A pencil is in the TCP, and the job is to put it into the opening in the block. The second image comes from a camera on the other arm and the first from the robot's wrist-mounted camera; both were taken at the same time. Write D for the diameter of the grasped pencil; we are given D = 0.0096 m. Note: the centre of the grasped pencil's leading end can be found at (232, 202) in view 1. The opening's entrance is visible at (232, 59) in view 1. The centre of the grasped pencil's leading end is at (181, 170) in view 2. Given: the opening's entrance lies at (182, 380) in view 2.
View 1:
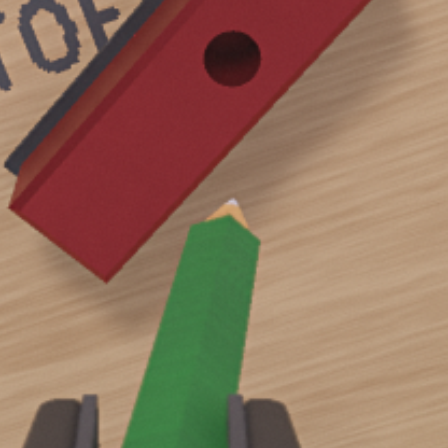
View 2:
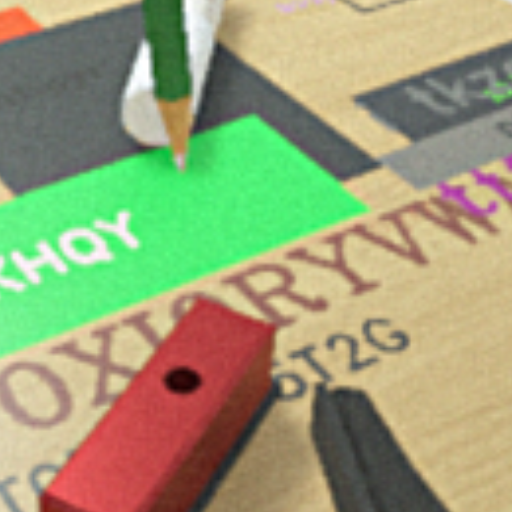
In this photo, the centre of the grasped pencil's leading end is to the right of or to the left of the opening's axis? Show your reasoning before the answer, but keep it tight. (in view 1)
Leading end at (232, 202), opening at (232, 59)
Gap along the axis ≈ 64.7 mm
Pushed straight in, it lands at (219, 63)
Its miss has a component of 13.3 px left
Scale that way ≈ 5.76 px/mm
Offset = 13.3 / 5.76 = 2.3 mm
Answer: Left

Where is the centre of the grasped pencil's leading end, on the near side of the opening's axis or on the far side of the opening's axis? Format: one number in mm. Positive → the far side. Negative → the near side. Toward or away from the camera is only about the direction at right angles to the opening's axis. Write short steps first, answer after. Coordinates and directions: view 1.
View 1: leading end at (232, 202), opening at (232, 59)
View 2: leading end at (181, 170), opening at (182, 380)
Let g be the gap along the axis, d the offset away from view 1's camera, and s the offset to the right in view 1
s ≈ -2.3 mm
In view 1 it looks 18.2 mm out along the axis: 0.27 g + 0.96 d + 0.02 s = 18.2
In view 2 it looks 44.5 mm out along the axis: 0.7 g - 0.66 d + 0.27 s = 44.5
Solving: g = 65.1 mm, d = 0.7 mm
Answer: 0.7

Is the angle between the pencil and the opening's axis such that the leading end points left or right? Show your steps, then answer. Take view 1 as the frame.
Leading end at (232, 202)
50 mm back along its center line: (196, 361)
If it were straight, that would be at (251, 399)
The difference has a component of 50.3 px left
At about 10.59 px/mm, that's 50.3 / 10.59 = 4.7 mm
Its back end leans asin(4.7 / 50) = 5° that way, so its leading end points right
Answer: Right
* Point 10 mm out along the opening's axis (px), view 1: (234, 75)
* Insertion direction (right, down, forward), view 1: [0.00, -0.42, 0.91]
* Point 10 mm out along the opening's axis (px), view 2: (183, 351)
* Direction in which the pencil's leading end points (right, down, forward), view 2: [0.14, 0.79, 0.59]
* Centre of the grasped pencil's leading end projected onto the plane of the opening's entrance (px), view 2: (174, 384)
